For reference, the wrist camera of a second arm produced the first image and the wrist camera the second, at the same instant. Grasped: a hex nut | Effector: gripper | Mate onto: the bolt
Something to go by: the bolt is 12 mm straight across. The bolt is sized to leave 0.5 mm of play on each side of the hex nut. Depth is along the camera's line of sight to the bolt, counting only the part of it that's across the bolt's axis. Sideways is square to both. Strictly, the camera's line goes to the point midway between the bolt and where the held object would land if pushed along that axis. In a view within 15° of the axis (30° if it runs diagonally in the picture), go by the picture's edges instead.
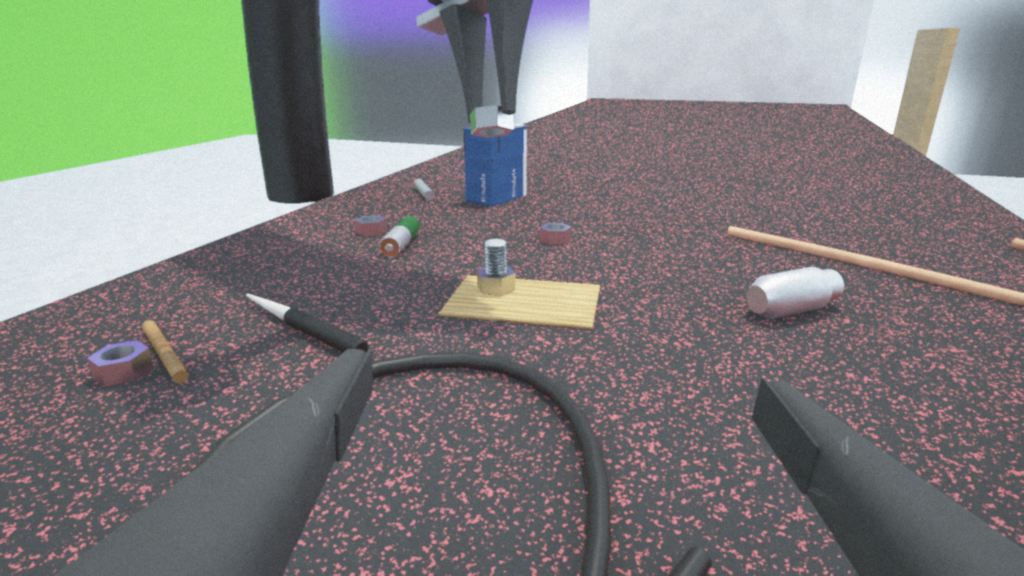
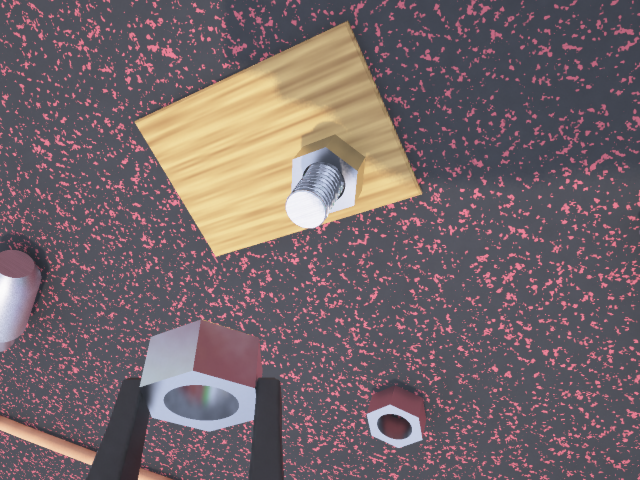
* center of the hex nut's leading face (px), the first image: [492, 132]
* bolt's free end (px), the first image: [495, 242]
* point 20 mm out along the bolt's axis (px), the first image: [494, 206]
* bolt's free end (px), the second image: [305, 210]
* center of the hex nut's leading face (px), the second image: [208, 352]
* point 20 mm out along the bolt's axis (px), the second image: [279, 249]
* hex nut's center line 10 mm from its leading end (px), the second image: [201, 402]
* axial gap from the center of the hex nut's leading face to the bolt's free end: 59 mm
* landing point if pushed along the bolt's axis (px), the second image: [305, 206]
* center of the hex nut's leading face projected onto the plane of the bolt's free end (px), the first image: [494, 242]
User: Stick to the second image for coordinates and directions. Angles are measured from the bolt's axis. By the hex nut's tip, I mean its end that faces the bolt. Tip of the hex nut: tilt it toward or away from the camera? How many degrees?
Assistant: Away, 6°
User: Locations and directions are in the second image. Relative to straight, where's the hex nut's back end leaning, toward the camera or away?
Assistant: It's leaning away from the camera.
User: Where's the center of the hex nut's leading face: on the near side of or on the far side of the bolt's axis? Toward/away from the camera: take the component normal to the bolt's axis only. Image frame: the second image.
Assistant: near side
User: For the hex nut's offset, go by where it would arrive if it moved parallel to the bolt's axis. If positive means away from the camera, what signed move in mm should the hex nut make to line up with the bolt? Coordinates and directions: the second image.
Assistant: +1 mm
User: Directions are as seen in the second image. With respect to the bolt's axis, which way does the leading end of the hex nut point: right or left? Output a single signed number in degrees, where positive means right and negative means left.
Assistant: -22
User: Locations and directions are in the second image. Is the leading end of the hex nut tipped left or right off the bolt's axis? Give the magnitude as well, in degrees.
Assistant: left, 22 deg
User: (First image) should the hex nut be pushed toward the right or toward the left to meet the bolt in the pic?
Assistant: toward the right
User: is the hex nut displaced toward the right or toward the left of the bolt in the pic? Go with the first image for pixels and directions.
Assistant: toward the left
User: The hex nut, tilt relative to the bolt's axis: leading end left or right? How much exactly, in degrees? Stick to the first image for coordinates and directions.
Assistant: right, 2 deg
